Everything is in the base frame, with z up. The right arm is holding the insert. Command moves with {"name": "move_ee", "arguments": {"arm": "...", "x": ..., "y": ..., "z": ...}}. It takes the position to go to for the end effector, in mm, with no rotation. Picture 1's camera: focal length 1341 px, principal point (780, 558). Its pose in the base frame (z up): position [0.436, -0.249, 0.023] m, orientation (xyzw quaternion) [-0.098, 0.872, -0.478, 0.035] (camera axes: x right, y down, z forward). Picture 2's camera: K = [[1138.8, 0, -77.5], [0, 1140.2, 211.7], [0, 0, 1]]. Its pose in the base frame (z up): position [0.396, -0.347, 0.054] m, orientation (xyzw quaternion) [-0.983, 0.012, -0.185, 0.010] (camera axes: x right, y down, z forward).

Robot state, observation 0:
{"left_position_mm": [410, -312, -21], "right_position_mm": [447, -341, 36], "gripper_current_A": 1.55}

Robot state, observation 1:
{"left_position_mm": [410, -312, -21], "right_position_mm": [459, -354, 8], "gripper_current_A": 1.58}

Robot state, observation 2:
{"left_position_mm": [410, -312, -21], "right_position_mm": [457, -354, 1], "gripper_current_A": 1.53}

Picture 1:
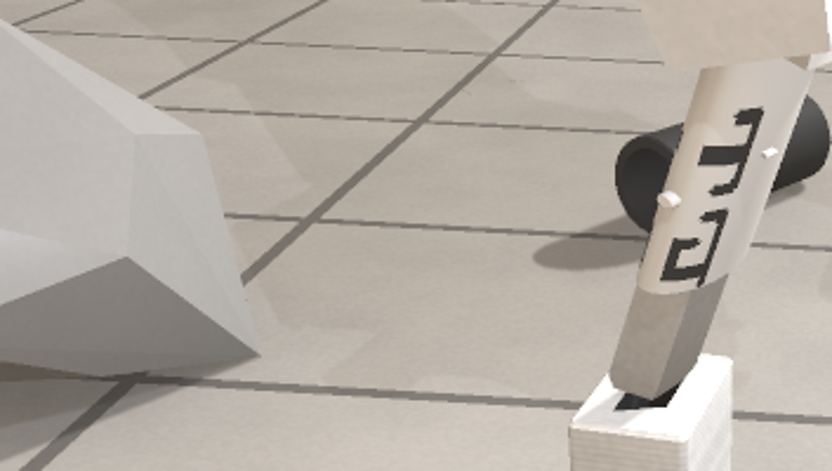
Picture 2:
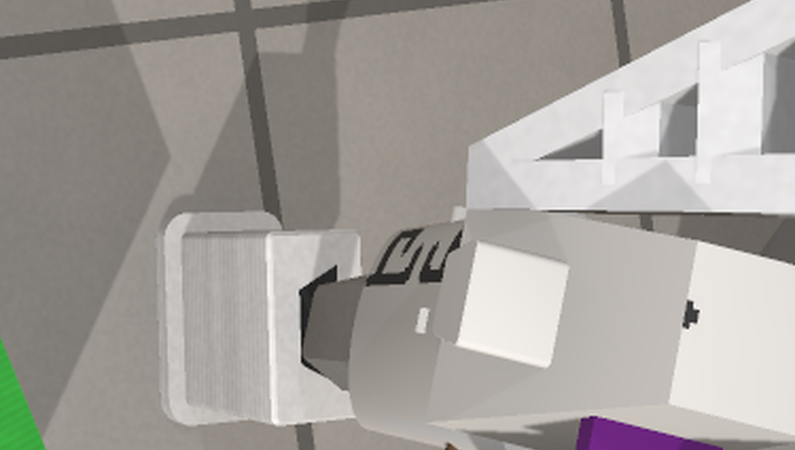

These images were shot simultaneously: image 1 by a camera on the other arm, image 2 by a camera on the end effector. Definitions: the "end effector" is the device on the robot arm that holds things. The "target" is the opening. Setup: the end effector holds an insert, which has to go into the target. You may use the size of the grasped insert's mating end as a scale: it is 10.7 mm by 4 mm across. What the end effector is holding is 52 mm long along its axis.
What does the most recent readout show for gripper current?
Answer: 1.53 A
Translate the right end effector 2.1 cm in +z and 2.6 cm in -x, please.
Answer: {"name": "move_ee", "arguments": {"arm": "right", "x": 431, "y": -354, "z": 22}}
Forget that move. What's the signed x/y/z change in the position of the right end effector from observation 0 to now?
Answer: [10, -13, -35]
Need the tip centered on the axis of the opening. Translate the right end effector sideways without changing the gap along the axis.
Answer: {"name": "move_ee", "arguments": {"arm": "right", "x": 457, "y": -354, "z": 1}}
